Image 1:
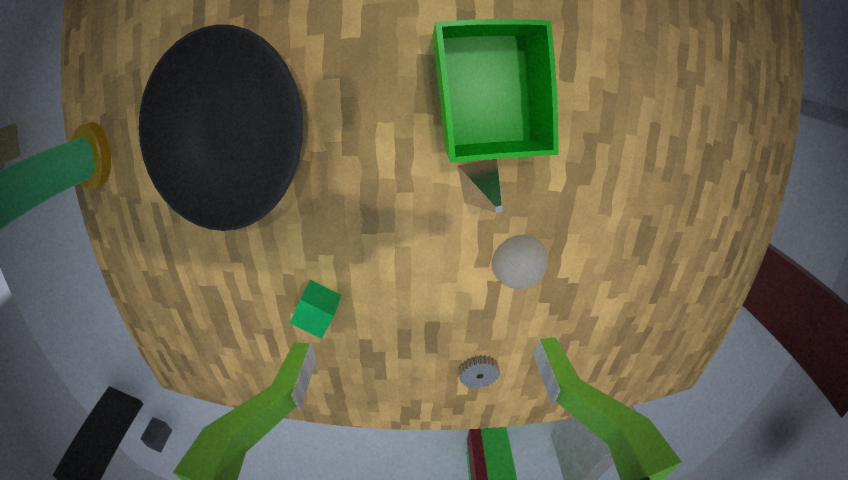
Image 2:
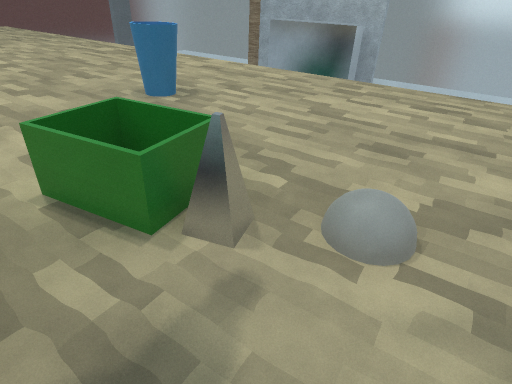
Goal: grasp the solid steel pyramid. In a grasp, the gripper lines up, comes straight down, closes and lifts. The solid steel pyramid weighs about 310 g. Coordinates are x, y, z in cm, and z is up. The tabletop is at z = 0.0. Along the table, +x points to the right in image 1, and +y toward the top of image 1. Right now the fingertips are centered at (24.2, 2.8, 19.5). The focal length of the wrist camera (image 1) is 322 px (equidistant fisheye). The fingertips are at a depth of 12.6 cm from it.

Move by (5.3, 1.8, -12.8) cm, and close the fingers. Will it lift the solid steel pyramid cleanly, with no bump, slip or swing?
Yes

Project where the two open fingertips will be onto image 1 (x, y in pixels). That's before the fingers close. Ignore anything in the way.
(430, 205) and (552, 205)

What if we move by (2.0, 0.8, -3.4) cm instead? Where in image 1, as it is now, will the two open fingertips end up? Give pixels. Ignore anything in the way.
(368, 292) and (556, 286)

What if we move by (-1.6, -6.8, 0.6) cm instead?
(312, 437) and (481, 440)

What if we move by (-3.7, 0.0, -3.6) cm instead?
(268, 298) and (444, 300)

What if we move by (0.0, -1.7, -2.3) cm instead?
(332, 343) and (516, 340)
